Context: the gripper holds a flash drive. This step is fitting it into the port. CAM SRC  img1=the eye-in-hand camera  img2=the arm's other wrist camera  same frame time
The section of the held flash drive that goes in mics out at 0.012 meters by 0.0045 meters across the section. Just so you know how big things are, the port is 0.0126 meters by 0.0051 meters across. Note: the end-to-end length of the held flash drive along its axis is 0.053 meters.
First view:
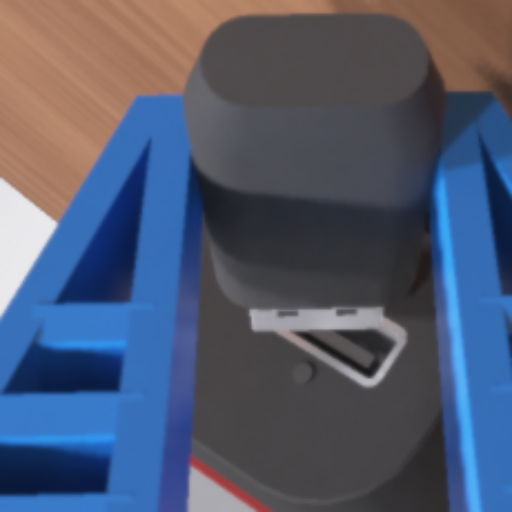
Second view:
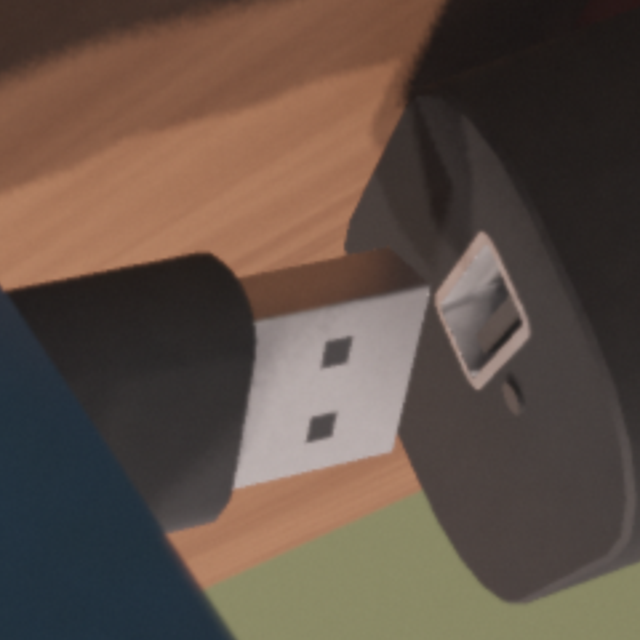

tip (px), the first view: (317, 306)
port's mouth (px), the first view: (335, 328)
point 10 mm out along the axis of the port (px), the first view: (304, 285)
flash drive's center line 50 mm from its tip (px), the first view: (314, 80)
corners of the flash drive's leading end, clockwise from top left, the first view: (253, 284), (380, 282), (381, 329), (252, 331)
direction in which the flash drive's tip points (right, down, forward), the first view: [-0.03, 0.47, 0.88]
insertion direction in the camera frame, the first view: [0.26, 0.56, 0.78]
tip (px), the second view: (392, 350)
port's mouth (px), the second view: (480, 314)
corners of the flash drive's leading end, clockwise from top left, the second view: (390, 244), (434, 283), (394, 452), (354, 411)
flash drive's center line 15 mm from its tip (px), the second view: (165, 400)
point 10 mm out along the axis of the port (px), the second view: (320, 373)
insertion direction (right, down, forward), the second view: [0.94, -0.35, -0.02]
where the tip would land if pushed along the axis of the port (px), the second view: (481, 317)
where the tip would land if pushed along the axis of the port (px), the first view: (334, 330)
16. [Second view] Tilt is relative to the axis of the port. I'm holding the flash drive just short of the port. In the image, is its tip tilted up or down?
Down
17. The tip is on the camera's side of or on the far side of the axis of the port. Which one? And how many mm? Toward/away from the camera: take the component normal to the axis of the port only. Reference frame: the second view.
camera's side, 0.1 mm
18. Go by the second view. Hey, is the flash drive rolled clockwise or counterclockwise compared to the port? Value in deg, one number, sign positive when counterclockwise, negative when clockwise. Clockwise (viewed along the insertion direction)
36.2
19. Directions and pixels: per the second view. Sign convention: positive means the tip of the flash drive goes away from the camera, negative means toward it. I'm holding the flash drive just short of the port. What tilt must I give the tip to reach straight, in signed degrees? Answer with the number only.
-17.4
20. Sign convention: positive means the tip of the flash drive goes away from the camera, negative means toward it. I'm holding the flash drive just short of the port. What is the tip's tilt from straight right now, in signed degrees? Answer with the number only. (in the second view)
17.4
